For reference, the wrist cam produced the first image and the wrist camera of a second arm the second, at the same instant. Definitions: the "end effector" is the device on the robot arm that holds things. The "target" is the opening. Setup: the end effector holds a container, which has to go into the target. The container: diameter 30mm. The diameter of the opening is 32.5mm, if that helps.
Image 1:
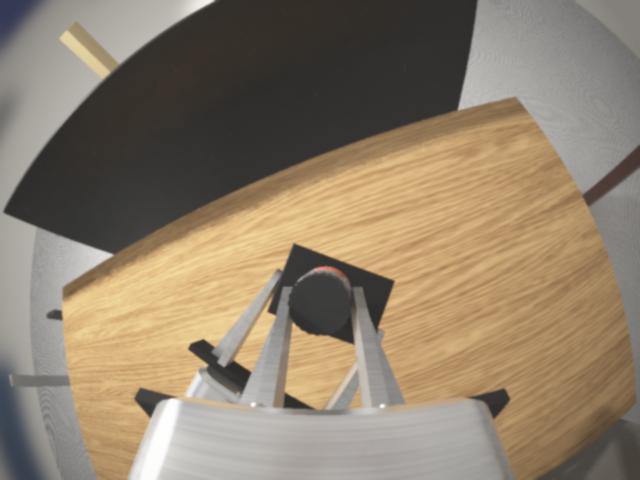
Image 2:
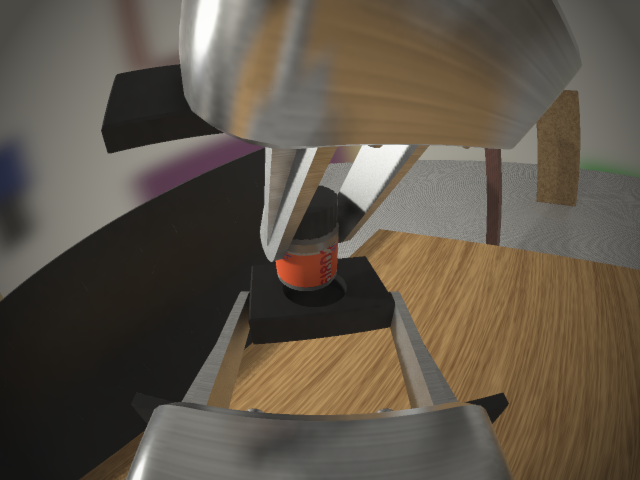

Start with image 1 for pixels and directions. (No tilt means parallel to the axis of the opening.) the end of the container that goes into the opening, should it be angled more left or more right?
left
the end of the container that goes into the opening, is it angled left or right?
right
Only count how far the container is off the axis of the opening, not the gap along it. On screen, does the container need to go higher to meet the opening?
No
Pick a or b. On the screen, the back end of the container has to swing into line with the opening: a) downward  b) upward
b
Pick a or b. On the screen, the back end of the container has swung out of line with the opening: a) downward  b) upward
a
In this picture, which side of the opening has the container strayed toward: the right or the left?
It has strayed toward the left.
